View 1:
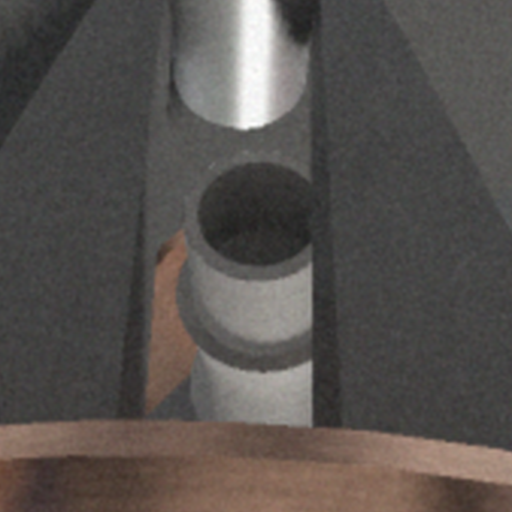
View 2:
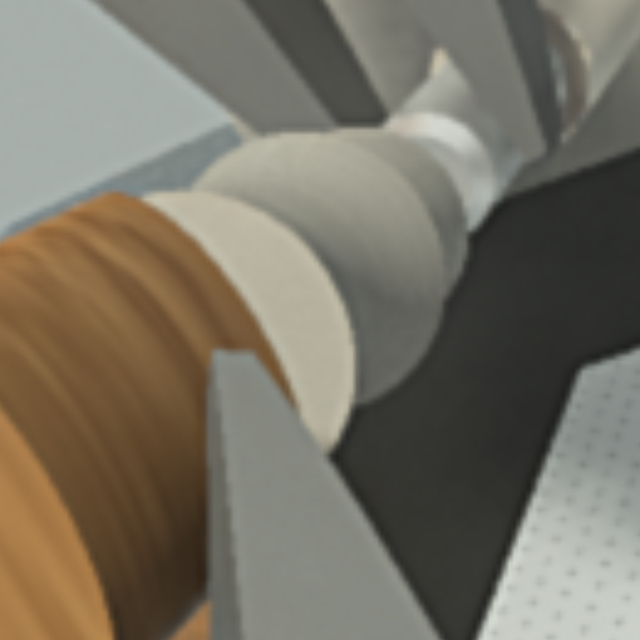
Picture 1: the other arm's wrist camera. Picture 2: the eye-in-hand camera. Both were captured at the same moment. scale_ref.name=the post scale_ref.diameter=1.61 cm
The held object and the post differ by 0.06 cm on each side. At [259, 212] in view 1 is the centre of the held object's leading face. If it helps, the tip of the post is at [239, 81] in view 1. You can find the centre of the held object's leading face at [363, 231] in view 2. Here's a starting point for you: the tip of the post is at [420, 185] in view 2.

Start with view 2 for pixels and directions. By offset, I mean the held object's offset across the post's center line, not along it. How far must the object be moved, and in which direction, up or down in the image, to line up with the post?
4.1 mm down
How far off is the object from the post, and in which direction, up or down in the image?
4.1 mm up
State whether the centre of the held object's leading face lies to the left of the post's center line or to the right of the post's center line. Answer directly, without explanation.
right
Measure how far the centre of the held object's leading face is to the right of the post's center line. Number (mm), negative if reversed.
0.9
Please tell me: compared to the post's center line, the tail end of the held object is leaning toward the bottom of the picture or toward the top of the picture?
up
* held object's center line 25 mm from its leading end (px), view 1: [264, 304]
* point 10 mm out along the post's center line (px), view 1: [238, 125]
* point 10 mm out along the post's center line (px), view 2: [397, 212]
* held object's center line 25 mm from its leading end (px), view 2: [286, 286]
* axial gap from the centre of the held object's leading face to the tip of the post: 28.0 mm
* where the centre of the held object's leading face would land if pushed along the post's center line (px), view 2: [432, 153]
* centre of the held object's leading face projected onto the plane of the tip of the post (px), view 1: [266, 99]
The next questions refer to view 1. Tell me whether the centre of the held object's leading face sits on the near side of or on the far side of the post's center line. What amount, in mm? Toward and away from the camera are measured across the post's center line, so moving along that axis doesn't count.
2.5 mm to the near side
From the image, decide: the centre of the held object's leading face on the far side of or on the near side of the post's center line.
near side
